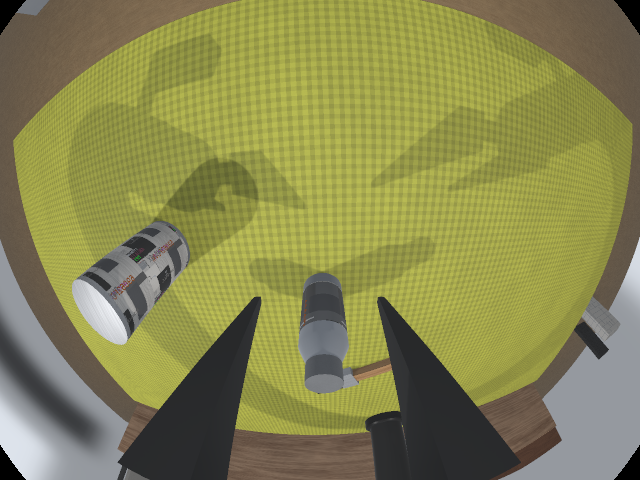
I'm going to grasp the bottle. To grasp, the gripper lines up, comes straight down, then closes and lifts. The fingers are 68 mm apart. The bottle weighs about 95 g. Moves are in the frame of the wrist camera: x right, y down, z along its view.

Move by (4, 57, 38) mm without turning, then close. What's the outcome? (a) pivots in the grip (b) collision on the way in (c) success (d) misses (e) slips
c

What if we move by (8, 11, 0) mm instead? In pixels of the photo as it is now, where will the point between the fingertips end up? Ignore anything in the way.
(333, 317)

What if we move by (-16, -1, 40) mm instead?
(298, 286)

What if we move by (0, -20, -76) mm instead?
(318, 298)

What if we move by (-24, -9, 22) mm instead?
(283, 277)

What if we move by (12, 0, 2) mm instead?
(340, 299)

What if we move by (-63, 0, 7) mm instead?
(220, 294)

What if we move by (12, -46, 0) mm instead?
(340, 220)

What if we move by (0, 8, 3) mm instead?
(319, 312)
